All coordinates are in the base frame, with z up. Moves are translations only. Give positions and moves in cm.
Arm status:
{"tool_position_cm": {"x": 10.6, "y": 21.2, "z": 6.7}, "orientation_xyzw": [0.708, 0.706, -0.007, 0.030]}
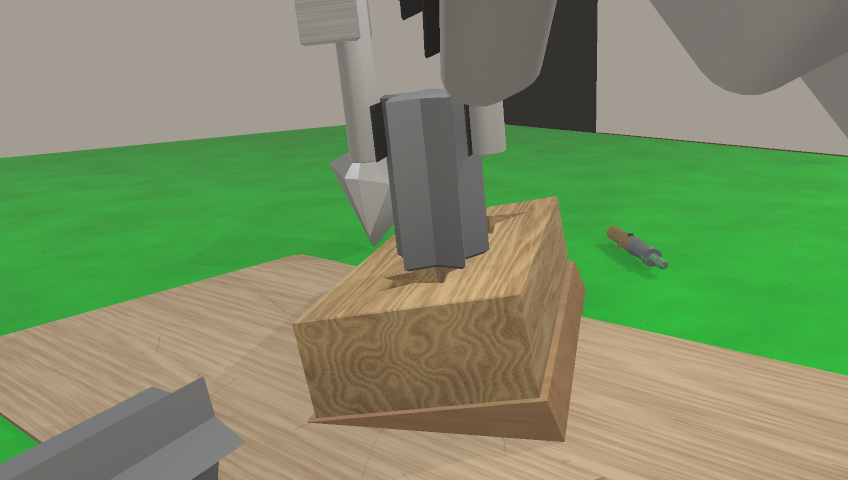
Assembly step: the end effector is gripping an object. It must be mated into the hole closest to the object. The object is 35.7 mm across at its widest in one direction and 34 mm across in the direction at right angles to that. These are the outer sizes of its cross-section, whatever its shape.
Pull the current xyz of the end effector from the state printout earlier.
{"x": 10.6, "y": 21.2, "z": 6.7}
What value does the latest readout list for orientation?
[0.708, 0.706, -0.007, 0.030]
